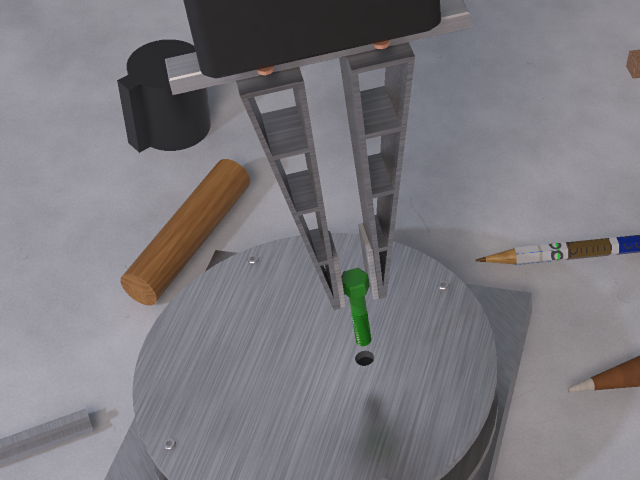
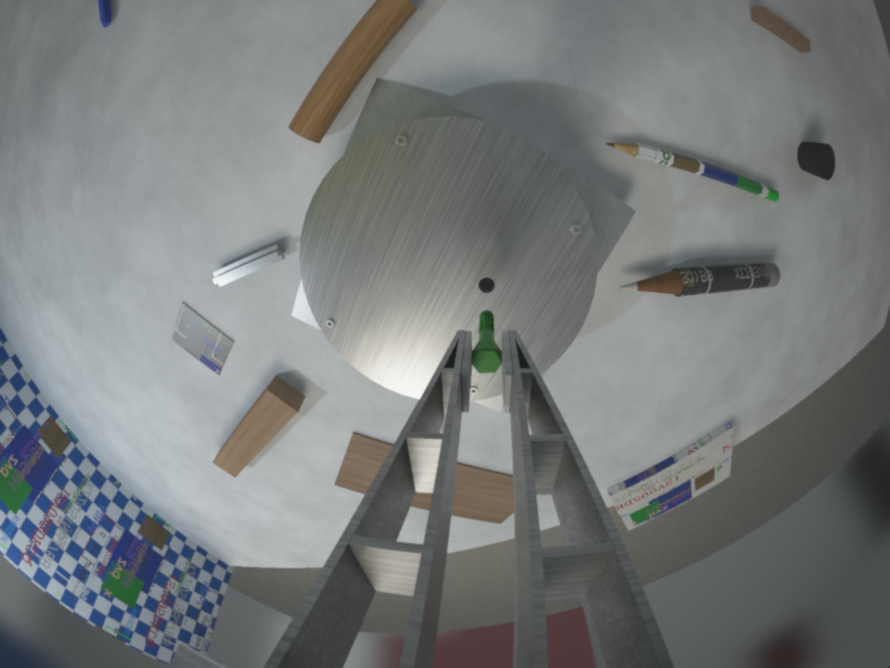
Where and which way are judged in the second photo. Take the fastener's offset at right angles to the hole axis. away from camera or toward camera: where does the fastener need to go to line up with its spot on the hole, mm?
toward camera, 6.7 mm
